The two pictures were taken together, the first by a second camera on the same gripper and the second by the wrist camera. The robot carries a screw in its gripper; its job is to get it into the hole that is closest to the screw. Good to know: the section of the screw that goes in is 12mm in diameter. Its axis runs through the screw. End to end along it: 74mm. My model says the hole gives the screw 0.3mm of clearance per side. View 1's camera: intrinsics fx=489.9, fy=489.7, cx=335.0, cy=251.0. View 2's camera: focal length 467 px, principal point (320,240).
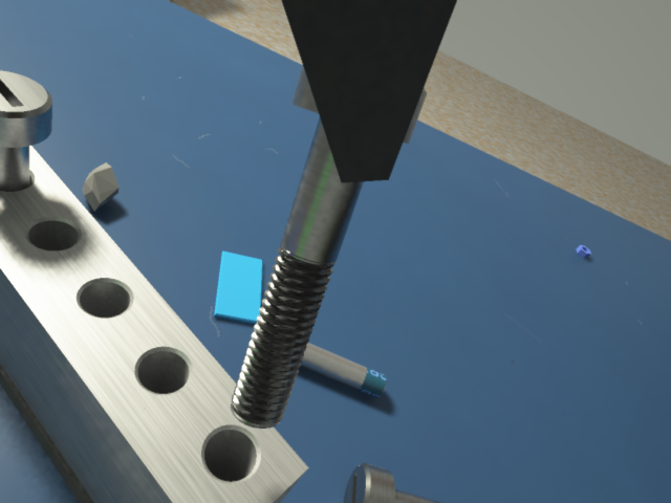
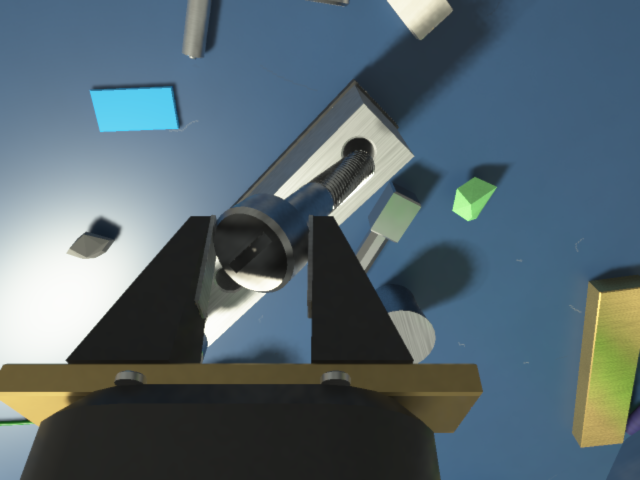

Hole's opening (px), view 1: (231,453)
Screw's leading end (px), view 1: (255,412)
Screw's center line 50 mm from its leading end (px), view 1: (327,195)
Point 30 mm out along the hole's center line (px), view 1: (268,387)
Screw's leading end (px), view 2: (360,165)
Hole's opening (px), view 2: (358,153)
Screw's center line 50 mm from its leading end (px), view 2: (296,215)
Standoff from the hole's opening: 18 mm
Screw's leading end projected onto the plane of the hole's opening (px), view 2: (356,151)
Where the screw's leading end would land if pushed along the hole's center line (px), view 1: (234,449)

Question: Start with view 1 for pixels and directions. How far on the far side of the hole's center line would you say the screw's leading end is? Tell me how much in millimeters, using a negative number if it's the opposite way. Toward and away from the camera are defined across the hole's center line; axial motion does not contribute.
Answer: 1

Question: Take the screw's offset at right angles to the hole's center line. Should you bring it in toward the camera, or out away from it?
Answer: In toward the camera

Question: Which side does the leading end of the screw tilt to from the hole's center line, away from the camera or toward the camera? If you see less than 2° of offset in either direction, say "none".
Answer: Toward

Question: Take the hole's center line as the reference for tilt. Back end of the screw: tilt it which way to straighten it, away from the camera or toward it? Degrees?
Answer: Toward the camera, 23°

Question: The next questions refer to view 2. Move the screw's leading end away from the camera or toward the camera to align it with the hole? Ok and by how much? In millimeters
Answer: Away, 1 mm

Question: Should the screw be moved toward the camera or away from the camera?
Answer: away from the camera
